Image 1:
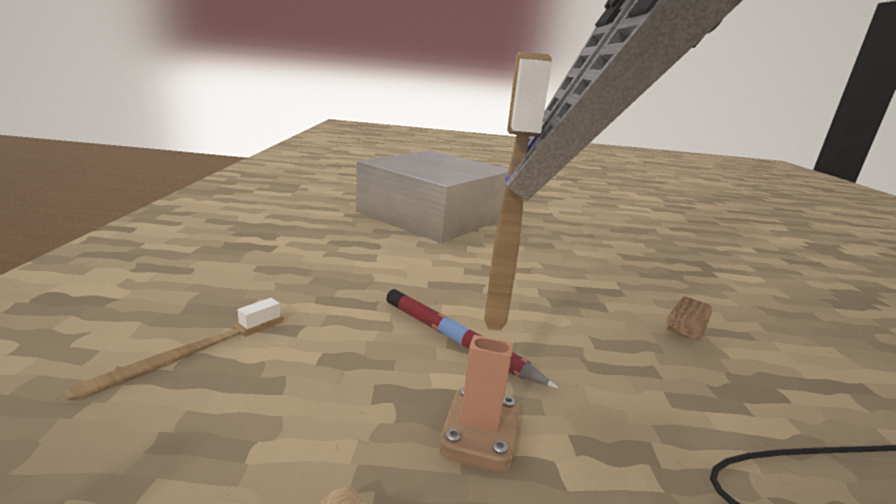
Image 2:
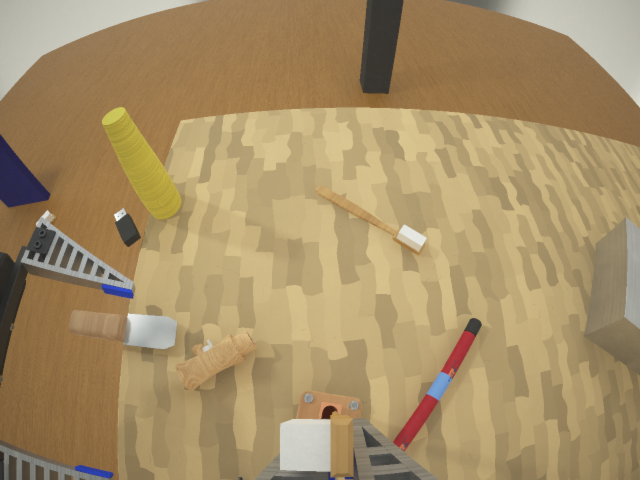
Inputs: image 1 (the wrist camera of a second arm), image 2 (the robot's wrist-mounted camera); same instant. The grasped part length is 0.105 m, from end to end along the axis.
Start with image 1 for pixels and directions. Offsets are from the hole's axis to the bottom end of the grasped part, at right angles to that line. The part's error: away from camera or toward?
Away from the camera.
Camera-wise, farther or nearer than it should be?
Farther
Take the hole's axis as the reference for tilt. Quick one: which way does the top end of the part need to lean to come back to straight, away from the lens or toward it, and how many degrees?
Away from the lens, 2°
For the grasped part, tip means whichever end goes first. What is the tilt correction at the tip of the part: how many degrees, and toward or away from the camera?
2° toward the camera
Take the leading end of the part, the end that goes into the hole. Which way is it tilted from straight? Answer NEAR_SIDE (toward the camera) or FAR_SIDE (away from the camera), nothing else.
FAR_SIDE
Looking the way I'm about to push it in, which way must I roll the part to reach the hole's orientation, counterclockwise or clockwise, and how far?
Clockwise, 10°.
